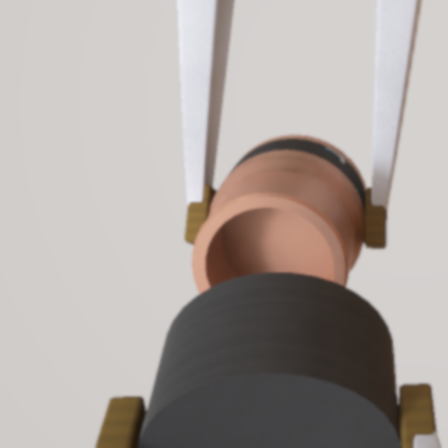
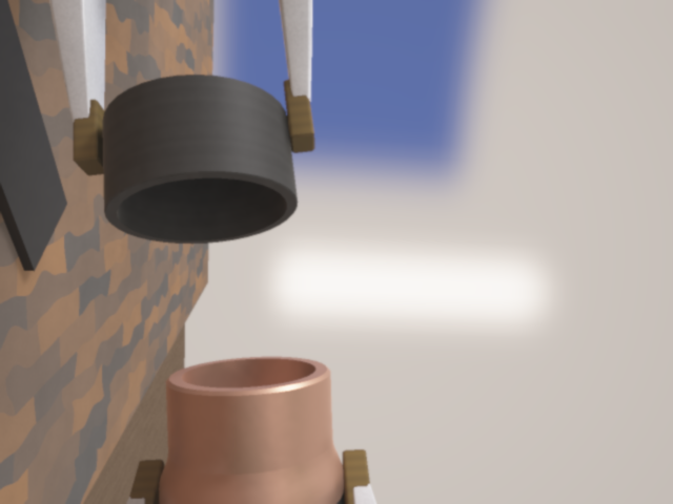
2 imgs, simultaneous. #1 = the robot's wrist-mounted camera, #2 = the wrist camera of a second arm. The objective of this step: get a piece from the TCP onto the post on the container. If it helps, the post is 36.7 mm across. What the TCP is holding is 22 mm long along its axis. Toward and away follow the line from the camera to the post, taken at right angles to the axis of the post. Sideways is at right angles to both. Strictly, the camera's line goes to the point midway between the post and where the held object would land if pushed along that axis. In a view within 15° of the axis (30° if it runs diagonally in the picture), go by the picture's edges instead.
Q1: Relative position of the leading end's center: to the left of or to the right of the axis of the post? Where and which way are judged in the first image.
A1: Right

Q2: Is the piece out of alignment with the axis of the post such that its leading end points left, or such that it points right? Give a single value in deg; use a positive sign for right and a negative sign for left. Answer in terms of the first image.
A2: -11

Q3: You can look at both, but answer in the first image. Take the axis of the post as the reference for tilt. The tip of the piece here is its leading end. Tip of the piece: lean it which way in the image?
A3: Right

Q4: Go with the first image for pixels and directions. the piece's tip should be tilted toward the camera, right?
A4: no

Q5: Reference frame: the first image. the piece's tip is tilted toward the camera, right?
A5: yes
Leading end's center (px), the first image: (280, 355)
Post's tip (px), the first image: (269, 268)
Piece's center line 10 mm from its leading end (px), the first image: (276, 400)
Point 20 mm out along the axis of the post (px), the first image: (251, 310)
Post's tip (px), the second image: (249, 371)
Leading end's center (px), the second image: (205, 213)
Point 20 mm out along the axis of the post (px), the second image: (247, 283)
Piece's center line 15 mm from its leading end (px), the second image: (200, 154)
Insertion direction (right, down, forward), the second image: [0.03, 1.00, 0.01]
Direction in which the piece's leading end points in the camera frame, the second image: [0.13, 0.95, -0.29]
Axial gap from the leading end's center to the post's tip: 36 mm
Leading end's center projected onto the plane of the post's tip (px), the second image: (210, 372)
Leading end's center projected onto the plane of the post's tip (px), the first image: (308, 270)
